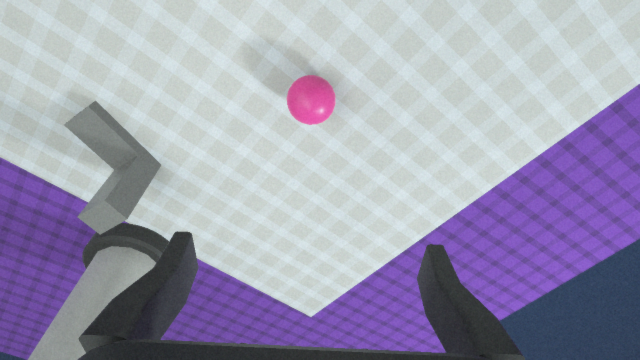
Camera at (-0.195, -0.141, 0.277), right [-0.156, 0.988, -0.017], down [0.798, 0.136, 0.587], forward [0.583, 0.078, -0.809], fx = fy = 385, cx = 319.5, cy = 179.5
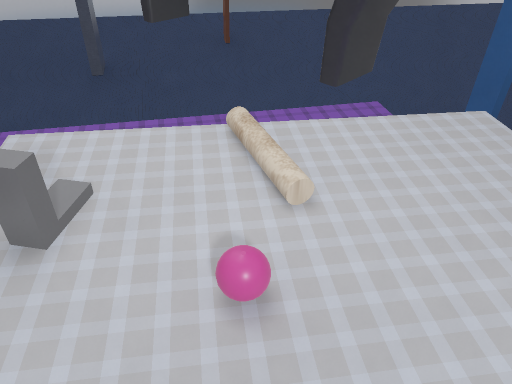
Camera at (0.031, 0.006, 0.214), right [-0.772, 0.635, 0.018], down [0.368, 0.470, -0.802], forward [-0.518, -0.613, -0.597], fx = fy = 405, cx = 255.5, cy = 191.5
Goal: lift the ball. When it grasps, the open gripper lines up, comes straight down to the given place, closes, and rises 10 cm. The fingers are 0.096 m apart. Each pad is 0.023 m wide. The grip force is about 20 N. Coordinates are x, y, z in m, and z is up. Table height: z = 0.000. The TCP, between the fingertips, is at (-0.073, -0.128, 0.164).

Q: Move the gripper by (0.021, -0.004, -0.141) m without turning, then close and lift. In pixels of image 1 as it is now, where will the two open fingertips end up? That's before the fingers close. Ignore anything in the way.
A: (244, 131) and (371, 138)

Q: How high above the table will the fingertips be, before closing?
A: 0.023 m

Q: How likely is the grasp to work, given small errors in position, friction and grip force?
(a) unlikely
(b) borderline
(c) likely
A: a

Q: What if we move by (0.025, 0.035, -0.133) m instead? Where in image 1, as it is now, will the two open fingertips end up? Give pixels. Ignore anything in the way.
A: (293, 148) and (420, 155)

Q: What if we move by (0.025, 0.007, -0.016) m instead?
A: (220, 263) and (412, 273)
